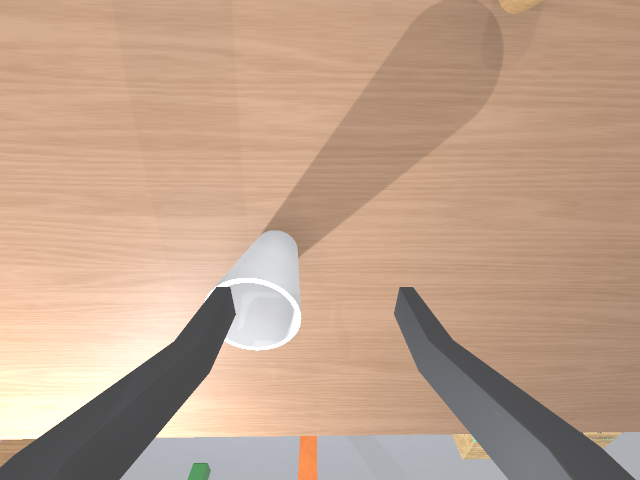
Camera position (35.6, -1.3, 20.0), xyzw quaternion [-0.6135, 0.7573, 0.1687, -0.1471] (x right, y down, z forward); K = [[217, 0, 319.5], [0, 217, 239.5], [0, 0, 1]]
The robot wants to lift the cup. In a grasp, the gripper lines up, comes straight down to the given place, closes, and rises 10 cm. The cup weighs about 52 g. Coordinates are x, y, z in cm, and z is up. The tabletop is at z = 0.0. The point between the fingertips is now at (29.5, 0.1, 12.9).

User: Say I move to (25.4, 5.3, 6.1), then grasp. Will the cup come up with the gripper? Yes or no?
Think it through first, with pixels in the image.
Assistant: Open fingertips: (219, 292) and (306, 292)
Their height above the table: 6.1 cm
Way in: clear.
The fingers overlap it by 3.2 cm from their tips.
Width at the pads: 6.0 cm
Once gripped, the pads press on it about 5° from head-on.
Weight: about 52 g
Center of mass: (267, 275), 0.6 cm horizontally from the middle of where it's gripped
The pads can hold that.
Answer: Yes

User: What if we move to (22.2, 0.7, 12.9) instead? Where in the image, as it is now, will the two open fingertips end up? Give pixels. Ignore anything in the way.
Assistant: (272, 400) and (393, 399)

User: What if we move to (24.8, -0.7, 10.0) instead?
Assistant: (289, 323) and (397, 323)

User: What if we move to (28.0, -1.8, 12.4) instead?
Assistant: (288, 310) and (435, 310)

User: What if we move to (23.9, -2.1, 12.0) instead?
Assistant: (312, 359) and (434, 358)
